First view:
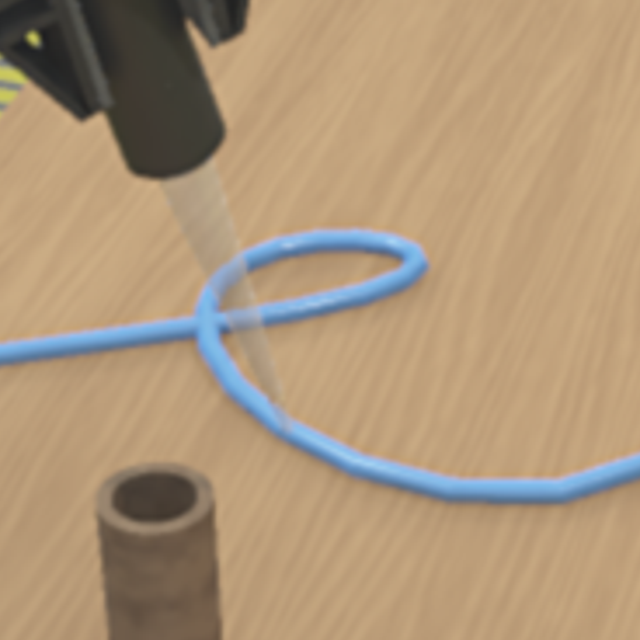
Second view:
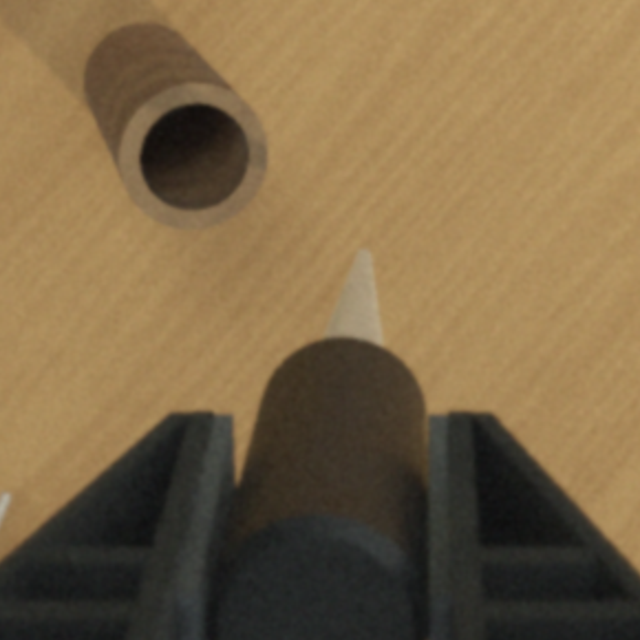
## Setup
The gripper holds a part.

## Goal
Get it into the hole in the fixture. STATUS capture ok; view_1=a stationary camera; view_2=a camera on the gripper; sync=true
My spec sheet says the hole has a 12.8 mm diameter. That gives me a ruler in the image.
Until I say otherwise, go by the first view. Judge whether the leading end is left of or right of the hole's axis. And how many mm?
Right, 19 mm
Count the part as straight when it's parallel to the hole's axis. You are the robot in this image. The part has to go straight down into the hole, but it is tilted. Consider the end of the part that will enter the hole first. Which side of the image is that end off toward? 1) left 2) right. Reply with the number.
2
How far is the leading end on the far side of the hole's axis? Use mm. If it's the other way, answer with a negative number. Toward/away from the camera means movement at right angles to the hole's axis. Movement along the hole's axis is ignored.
-3
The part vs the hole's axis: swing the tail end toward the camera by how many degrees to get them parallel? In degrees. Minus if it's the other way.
-5
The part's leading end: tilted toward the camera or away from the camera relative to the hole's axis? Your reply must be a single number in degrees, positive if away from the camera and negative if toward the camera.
+5
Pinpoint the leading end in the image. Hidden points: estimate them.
[287, 429]
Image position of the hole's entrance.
[154, 497]
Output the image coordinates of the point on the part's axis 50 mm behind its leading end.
[175, 145]
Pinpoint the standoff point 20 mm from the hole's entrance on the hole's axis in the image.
[145, 381]
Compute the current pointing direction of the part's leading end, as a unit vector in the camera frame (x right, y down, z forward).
[0.36, 0.67, 0.65]
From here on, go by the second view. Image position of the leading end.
[363, 255]
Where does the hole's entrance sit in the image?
[194, 157]
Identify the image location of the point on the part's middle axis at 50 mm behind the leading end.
[343, 417]
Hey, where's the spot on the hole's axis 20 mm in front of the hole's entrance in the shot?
[222, 197]
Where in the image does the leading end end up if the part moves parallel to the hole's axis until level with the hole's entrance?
[338, 228]
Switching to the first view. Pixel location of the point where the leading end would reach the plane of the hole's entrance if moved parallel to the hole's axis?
[290, 500]
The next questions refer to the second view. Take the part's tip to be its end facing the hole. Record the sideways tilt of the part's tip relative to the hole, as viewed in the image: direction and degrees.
Right, 16°
